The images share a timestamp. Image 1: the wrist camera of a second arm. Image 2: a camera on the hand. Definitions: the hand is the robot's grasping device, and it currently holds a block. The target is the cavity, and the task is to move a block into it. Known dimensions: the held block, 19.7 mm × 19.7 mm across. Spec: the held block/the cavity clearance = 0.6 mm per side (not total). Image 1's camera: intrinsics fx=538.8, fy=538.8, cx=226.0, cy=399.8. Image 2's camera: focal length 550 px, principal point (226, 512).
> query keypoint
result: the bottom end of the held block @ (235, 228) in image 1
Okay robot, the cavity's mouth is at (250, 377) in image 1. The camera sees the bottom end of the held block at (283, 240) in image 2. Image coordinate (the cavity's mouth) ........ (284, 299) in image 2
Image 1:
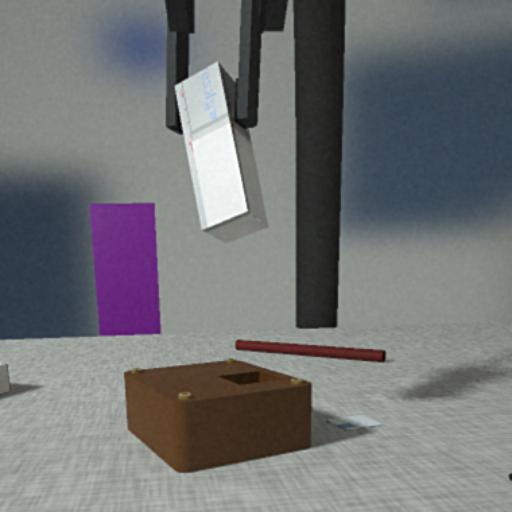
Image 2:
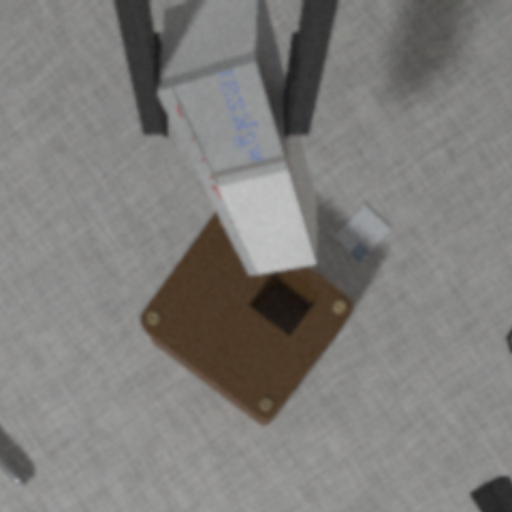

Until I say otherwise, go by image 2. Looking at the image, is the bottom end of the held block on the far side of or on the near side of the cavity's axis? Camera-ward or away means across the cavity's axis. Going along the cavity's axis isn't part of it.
Near side
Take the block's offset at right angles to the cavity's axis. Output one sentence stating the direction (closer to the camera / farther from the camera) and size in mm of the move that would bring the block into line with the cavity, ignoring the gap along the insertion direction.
Move it 3.1 mm farther from the camera.
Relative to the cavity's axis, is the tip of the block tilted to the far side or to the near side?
Near side
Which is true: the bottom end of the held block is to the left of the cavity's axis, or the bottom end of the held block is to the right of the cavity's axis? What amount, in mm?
Left, 4.0 mm
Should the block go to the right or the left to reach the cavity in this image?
The right
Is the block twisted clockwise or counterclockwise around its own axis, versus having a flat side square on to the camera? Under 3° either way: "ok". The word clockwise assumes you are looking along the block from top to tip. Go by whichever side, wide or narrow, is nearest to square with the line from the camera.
Clockwise
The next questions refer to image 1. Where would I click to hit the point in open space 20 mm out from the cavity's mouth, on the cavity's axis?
(249, 329)
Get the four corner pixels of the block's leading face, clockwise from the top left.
(201, 230), (247, 211), (268, 227), (225, 244)
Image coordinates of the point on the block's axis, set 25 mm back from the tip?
(224, 169)
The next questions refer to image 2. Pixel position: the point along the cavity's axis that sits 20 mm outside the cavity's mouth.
(288, 281)
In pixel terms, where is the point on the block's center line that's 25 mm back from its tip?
(259, 175)
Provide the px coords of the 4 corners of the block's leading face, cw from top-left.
(251, 216), (317, 203), (316, 264), (249, 276)
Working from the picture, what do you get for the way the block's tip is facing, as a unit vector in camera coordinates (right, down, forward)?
[0.33, 0.18, 0.93]
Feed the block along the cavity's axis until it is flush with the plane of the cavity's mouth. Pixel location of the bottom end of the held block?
(273, 305)
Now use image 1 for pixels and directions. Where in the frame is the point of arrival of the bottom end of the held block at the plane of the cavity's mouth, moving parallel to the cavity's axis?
(238, 377)
